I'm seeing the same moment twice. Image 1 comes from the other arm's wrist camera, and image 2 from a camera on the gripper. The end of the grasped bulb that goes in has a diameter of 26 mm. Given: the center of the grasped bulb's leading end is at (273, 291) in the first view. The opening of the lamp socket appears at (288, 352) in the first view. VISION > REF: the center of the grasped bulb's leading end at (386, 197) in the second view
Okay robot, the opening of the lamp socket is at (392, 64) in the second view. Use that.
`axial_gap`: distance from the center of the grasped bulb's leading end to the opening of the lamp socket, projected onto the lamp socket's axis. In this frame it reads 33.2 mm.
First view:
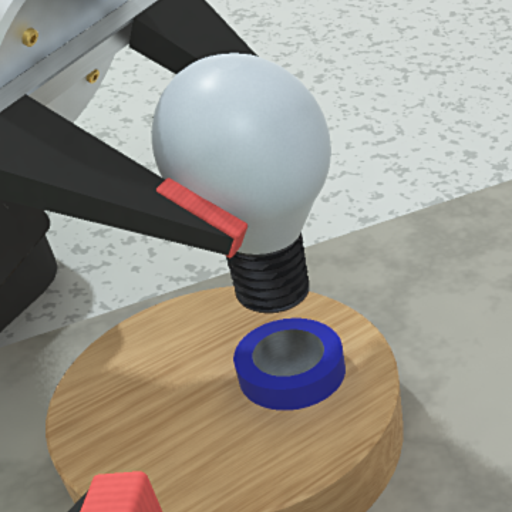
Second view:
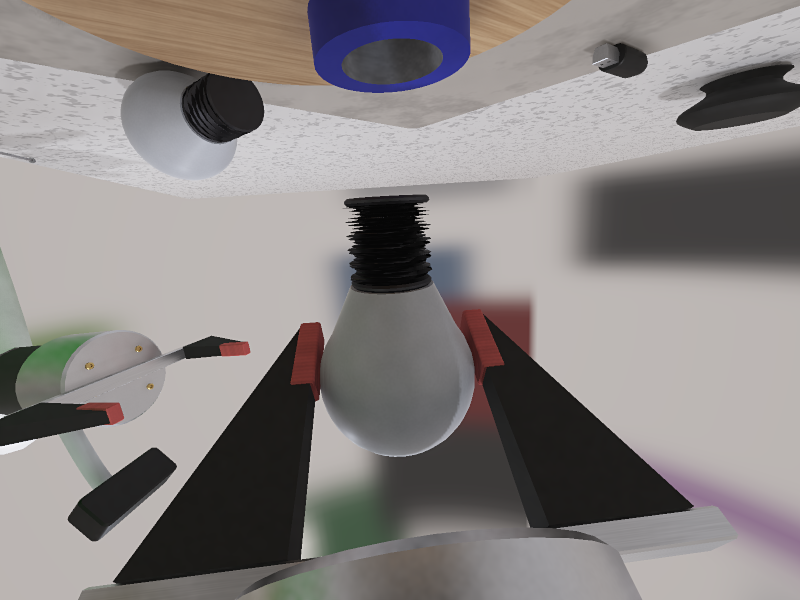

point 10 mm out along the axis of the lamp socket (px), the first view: (284, 332)
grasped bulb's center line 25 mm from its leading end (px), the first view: (261, 232)
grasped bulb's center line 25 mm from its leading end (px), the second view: (391, 280)
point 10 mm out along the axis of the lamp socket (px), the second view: (395, 106)
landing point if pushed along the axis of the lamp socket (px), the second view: (375, 68)
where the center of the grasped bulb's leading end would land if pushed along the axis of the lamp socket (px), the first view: (288, 360)
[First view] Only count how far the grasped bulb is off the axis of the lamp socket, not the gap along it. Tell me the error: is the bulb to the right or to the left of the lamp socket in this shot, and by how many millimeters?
To the left, 0.8 millimeters
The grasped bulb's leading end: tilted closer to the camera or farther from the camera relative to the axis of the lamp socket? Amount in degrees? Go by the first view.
2 degrees farther
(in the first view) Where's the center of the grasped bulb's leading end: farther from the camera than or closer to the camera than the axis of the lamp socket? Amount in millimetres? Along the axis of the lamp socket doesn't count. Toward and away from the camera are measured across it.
4.9 mm closer
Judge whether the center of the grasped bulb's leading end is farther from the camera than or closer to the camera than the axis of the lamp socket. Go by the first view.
closer
